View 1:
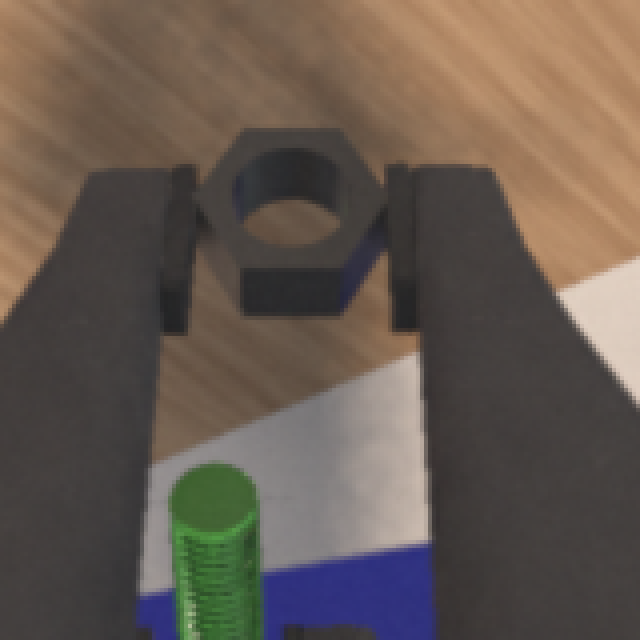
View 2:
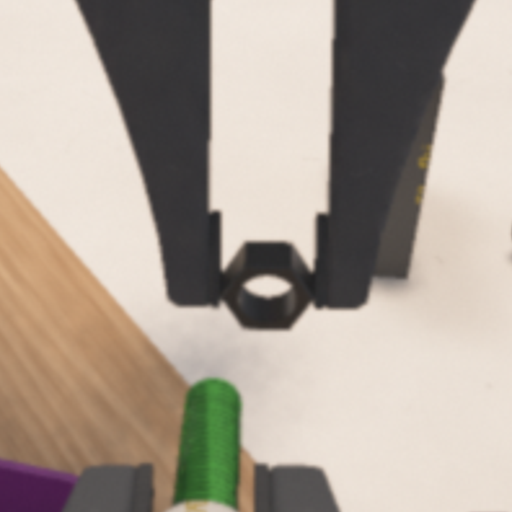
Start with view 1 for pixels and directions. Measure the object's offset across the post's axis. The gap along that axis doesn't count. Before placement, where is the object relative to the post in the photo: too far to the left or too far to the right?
It's too far to the right.

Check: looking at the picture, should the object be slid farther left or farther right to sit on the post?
Farther left

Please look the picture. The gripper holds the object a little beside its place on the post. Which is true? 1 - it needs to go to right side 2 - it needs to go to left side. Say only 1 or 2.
2

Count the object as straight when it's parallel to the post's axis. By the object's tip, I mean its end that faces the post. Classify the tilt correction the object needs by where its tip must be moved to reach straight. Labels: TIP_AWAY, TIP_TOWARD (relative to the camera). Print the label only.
TIP_TOWARD

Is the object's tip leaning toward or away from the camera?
It's leaning away from the camera.
